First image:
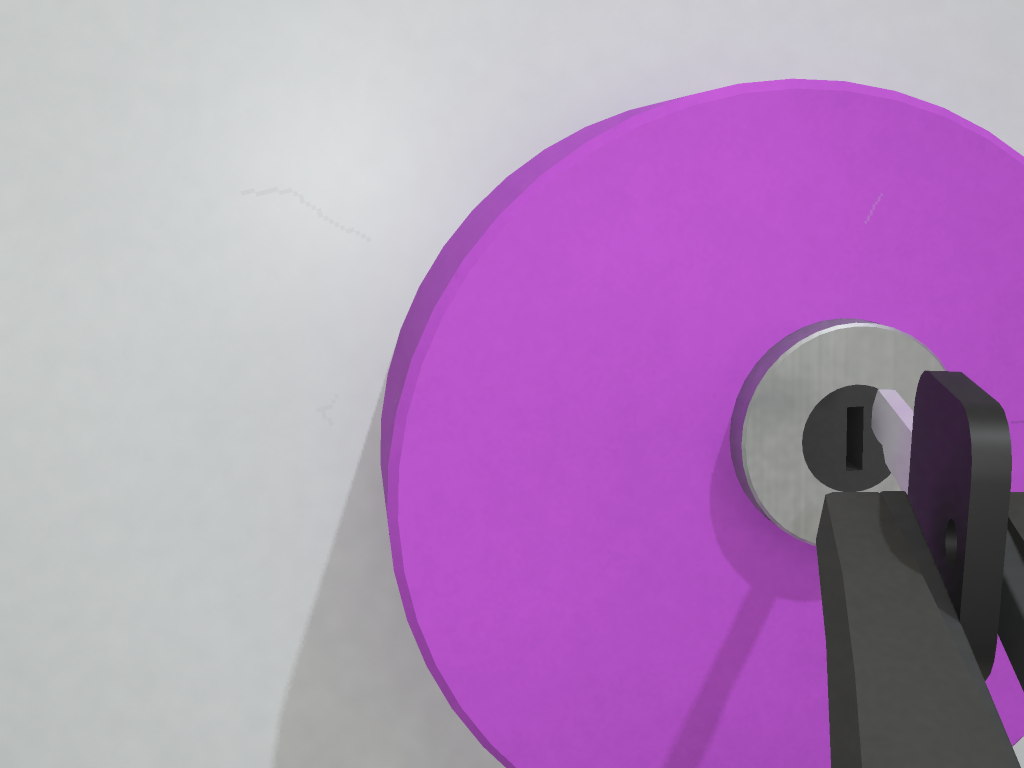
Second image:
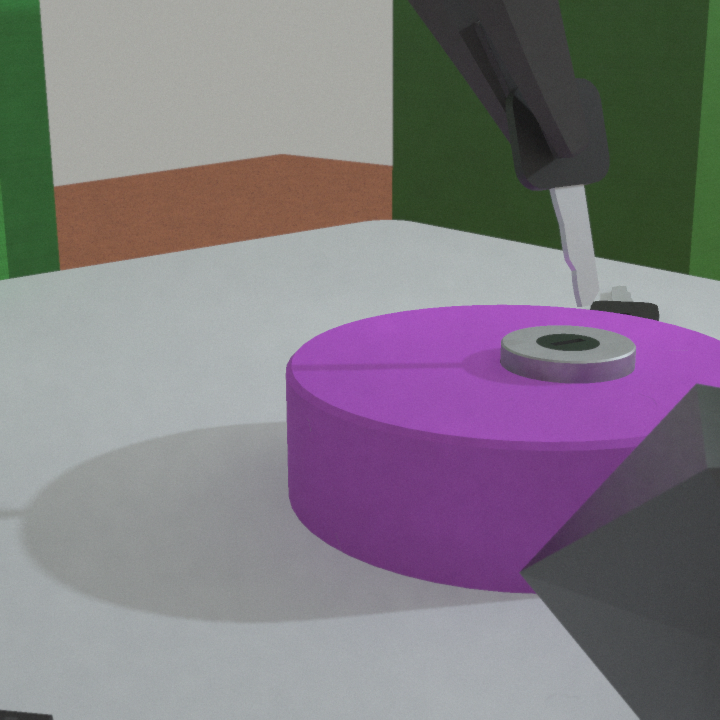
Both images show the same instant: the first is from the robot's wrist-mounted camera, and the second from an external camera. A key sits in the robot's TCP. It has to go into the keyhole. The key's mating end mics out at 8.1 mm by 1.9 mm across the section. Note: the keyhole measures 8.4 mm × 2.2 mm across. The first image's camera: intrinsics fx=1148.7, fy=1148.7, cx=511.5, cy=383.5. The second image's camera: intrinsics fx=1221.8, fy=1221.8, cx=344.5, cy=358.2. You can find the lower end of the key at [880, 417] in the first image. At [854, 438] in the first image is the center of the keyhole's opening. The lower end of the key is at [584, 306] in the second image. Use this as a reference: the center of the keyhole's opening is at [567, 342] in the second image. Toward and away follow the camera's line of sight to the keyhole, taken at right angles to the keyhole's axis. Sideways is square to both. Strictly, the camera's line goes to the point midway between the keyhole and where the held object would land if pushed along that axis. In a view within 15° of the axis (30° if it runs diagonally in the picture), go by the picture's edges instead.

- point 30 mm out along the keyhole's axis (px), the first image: [981, 503]
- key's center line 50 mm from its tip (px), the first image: [982, 562]
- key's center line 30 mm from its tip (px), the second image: [564, 172]
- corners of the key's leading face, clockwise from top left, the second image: [577, 307], [586, 305], [591, 305], [582, 306]
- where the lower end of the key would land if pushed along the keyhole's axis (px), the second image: [582, 339]
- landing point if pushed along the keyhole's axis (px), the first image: [852, 405]
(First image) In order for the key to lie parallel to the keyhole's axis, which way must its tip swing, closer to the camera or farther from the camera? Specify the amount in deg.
closer, 15 degrees
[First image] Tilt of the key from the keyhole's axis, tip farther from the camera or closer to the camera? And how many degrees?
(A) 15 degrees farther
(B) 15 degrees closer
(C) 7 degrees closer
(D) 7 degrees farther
A
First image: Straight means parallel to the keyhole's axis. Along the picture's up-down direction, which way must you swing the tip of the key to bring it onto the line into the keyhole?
Downward
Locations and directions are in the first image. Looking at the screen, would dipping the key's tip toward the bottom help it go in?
Yes
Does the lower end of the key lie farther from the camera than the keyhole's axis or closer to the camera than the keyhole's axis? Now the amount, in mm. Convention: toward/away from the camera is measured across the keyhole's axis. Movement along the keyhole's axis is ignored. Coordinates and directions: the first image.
closer, 2.3 mm
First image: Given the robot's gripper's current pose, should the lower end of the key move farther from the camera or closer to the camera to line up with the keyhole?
farther
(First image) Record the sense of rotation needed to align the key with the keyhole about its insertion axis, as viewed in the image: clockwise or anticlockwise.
anticlockwise
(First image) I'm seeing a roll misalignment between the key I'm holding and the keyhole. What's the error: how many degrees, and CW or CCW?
2° CW
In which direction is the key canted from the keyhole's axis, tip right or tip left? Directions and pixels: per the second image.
right
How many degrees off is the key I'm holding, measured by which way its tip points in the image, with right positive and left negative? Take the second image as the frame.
11°
